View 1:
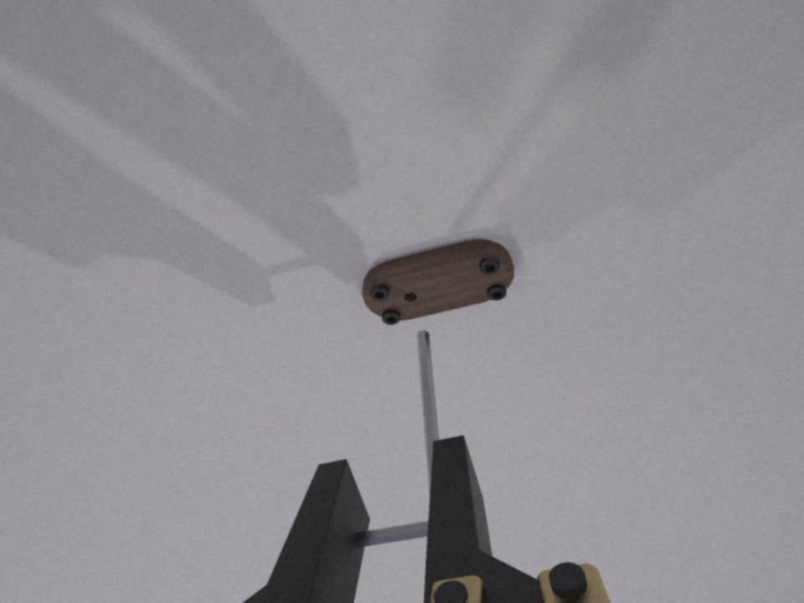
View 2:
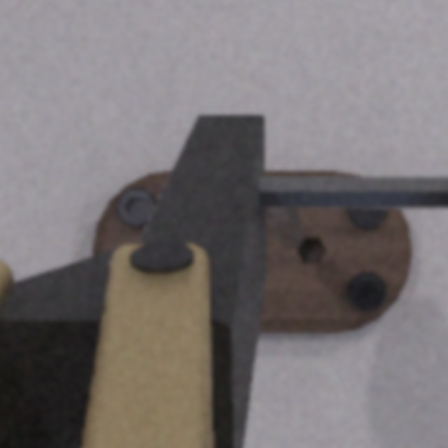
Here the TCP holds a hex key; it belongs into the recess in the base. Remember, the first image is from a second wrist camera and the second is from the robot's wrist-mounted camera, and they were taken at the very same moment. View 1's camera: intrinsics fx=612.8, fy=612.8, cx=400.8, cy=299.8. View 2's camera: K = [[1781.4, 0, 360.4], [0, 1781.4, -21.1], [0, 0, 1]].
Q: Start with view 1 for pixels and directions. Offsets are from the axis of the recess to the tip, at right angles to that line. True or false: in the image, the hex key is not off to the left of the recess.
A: True
